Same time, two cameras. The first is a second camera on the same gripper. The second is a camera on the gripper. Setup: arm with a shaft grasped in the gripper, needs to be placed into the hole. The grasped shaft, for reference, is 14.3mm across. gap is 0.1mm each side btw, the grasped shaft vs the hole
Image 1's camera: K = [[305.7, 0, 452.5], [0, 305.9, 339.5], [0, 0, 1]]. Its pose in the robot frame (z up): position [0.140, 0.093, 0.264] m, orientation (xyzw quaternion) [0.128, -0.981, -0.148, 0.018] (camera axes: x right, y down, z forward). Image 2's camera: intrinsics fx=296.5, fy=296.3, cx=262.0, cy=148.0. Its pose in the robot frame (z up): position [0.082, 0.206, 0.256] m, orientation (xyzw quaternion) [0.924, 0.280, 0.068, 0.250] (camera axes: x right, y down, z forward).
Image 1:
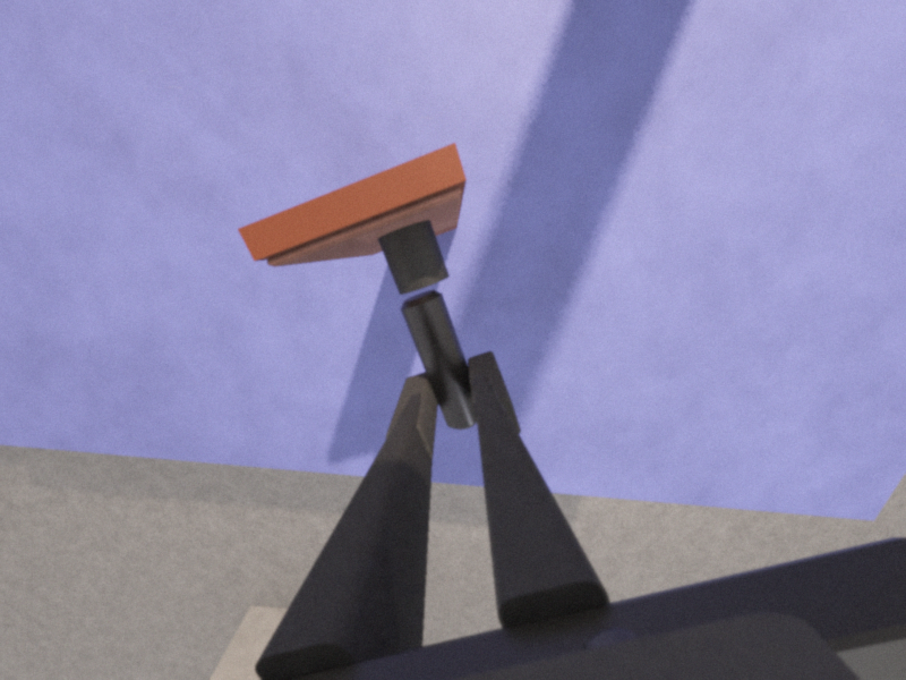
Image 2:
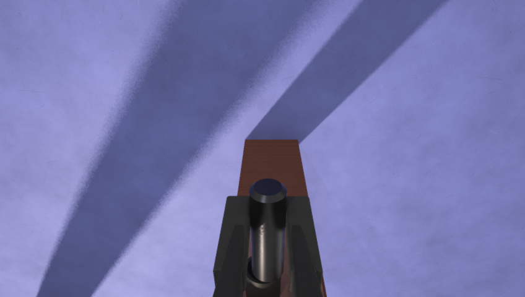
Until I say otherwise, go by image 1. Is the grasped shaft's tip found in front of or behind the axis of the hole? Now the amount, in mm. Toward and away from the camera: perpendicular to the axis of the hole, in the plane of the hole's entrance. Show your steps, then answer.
Image 1: tip at (419, 295), hole at (424, 285)
Image 2: tip at (267, 270), hole at (262, 267)
Let g be the gap along the axis, d the offset away from image 1's camera, and s the offset to the right in image 1
s ≈ -2.8 mm
In image 1 it looks 2.5 mm out along the axis: 1.0 g - 0.08 d = 2.5
In image 2 it looks -1.5 mm out along the axis: 0.62 g + 0.78 d + 0.13 s = -1.5
Solving: g = 2.2 mm, d = -3.2 mm
Answer: in front, 3.2 mm

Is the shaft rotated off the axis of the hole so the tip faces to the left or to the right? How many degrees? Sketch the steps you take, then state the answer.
Tip at (419, 295)
30 mm back along its center line: (450, 378)
If it were straight, that would be at (450, 378)
The difference has a component of 0.0 px to the left
At about 2.91 px/mm, that's 0.0 / 2.91 = 0.0 mm
Its rear end leans asin(0.0 / 30) = 0° that way
Answer: 0 degrees
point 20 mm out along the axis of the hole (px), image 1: (445, 340)
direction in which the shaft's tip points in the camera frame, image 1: [-0.33, -0.90, -0.28]
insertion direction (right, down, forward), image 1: [-0.33, -0.90, -0.28]
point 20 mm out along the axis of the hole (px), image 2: (262, 236)
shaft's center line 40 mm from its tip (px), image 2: (267, 202)
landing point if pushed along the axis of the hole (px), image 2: (267, 273)
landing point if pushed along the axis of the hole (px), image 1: (416, 289)

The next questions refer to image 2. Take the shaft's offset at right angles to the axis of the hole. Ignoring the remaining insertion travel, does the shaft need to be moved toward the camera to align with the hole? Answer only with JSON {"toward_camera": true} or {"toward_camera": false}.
{"toward_camera": false}

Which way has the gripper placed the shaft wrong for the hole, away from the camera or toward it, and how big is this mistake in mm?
Toward the camera, 3.6 mm.

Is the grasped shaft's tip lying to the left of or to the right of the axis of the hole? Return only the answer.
right
